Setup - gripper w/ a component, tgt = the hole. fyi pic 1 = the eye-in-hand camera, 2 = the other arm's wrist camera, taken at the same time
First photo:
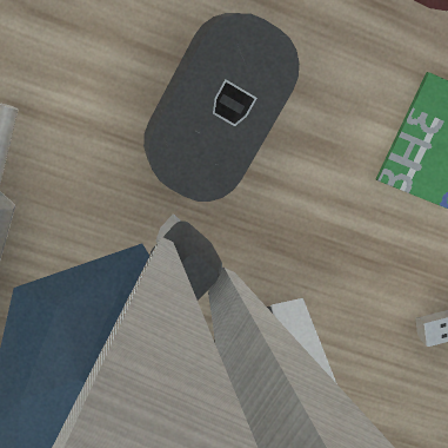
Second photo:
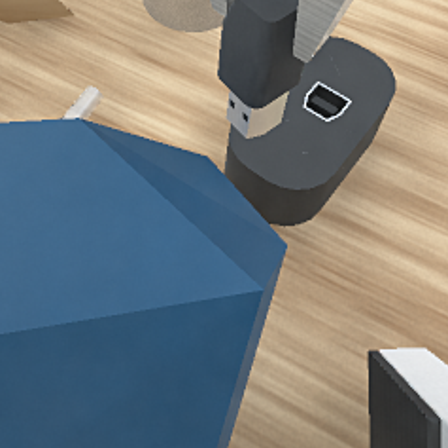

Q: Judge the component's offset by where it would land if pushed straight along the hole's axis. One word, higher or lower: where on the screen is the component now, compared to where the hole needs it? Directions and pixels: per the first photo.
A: lower
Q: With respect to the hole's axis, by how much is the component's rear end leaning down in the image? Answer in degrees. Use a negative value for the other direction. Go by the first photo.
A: 1
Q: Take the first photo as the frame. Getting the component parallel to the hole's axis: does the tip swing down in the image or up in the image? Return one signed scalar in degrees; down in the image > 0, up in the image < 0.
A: 1
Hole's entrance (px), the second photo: [325, 102]
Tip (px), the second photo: [251, 119]
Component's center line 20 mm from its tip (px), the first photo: [185, 262]
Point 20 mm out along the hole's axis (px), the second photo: [343, 45]
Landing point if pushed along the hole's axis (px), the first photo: [164, 210]
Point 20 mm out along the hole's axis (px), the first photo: [247, 113]
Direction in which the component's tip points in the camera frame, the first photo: [-0.11, -0.37, 0.92]
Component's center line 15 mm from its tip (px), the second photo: [260, 66]
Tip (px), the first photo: [175, 236]
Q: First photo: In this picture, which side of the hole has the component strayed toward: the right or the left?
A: It has strayed toward the left.
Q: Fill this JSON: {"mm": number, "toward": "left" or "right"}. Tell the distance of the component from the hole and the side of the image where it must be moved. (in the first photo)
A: {"mm": 17.4, "toward": "right"}
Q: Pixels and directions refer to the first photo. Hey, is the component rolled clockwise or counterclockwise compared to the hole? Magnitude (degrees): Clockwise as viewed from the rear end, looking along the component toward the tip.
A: Clockwise, 13°
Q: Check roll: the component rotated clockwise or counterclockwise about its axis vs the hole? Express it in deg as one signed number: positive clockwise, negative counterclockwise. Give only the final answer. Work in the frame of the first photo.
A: 13
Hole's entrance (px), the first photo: [232, 104]
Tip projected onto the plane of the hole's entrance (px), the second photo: [239, 189]
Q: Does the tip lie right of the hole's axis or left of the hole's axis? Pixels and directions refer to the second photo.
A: Left
